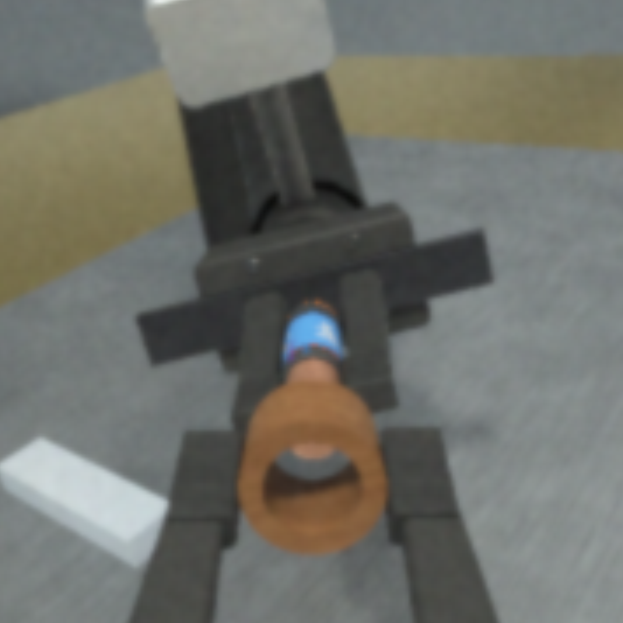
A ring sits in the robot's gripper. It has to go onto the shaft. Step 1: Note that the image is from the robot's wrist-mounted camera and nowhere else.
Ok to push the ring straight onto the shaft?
Not yet. Shift the ring 4 mm away from the viewer. Then slide it straight on.
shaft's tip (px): [313, 432]
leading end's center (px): [312, 439]
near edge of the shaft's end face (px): [313, 407]
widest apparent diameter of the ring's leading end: 129 px
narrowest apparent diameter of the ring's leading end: 118 px
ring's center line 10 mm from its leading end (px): [312, 464]
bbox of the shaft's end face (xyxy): [287, 407, 339, 456]
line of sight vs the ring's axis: 24°
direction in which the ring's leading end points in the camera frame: [-0.01, -0.30, 0.95]
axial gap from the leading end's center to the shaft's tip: 11 mm
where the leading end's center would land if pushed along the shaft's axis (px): [312, 415]
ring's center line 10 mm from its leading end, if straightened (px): [312, 464]
